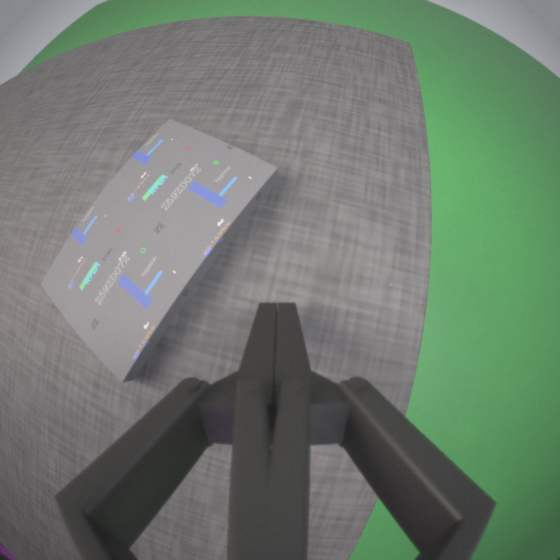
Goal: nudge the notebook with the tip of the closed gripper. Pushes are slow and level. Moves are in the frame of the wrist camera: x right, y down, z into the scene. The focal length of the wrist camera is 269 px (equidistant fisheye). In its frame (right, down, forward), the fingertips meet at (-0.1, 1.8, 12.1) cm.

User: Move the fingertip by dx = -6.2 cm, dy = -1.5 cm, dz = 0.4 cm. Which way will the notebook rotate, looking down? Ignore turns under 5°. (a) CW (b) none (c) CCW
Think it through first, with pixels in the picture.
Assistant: The push goes from (277, 319) to (154, 285).
In the picture, it goes mostly left.
The center of mass is at (143, 230).
The push's line passes below the center of mass.
Pushing left, below the center of mass, turns it clockwise.
Answer: a
